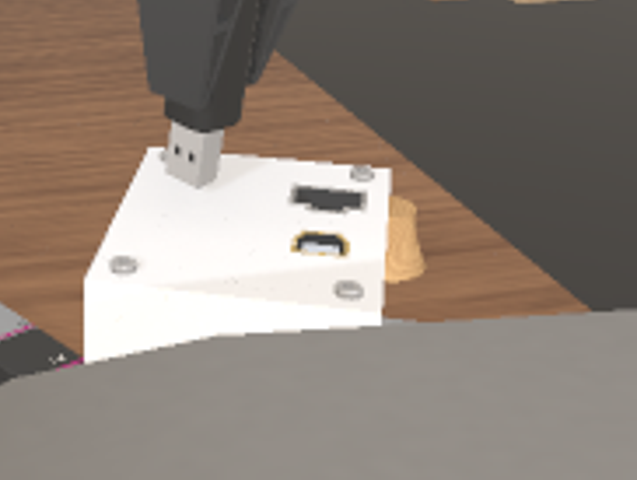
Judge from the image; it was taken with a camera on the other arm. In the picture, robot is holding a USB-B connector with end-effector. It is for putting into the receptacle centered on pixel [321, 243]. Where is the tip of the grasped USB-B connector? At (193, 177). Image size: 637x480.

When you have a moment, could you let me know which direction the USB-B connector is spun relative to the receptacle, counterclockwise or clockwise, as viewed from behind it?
Clockwise

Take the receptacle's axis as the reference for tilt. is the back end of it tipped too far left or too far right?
right

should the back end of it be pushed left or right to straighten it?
left

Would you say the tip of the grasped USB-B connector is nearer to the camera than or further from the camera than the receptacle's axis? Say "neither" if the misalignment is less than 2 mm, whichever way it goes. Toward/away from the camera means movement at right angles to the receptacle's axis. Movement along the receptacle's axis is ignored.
Further

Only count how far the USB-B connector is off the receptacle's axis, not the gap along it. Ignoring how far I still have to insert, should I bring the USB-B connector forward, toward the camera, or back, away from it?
I should bring it forward.

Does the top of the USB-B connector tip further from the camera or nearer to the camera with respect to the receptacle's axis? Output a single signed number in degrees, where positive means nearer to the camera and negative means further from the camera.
1

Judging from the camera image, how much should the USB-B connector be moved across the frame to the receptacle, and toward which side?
24 mm toward the right

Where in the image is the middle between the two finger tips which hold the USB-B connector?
(204, 86)

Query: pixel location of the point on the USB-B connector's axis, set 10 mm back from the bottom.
(200, 128)

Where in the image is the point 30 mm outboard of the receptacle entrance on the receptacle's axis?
(332, 81)

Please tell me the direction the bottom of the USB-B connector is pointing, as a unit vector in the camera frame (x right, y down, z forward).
[-0.11, 0.93, 0.34]

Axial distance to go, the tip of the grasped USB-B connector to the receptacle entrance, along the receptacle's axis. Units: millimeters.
2 mm

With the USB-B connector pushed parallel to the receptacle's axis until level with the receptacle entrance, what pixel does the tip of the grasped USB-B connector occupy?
(192, 187)
